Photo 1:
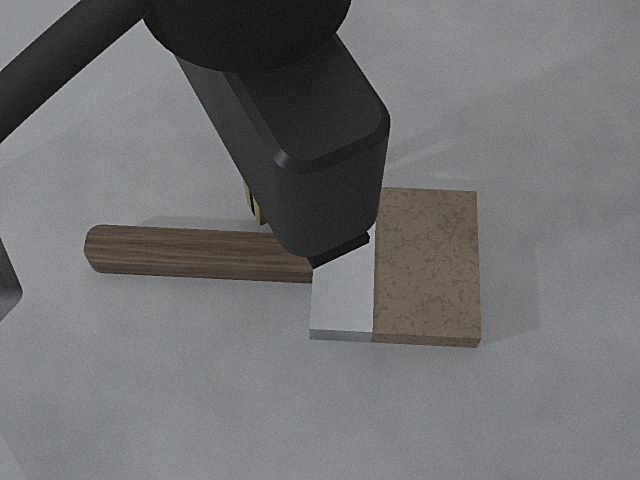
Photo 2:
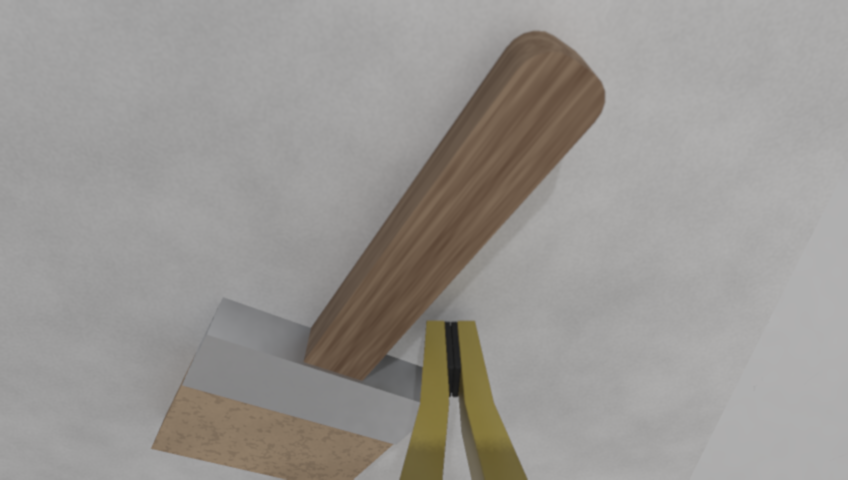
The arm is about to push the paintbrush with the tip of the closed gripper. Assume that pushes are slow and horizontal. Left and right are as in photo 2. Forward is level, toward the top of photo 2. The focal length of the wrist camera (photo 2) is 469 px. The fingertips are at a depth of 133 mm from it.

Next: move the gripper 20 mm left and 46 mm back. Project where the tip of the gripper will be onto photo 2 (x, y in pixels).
(387, 421)

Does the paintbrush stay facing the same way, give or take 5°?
No.

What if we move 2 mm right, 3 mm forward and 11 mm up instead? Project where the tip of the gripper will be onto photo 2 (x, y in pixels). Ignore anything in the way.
(460, 363)

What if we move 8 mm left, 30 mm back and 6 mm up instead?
(421, 411)

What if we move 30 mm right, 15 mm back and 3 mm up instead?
(550, 376)

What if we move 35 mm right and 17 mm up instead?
(588, 387)

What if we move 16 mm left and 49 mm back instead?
(399, 426)
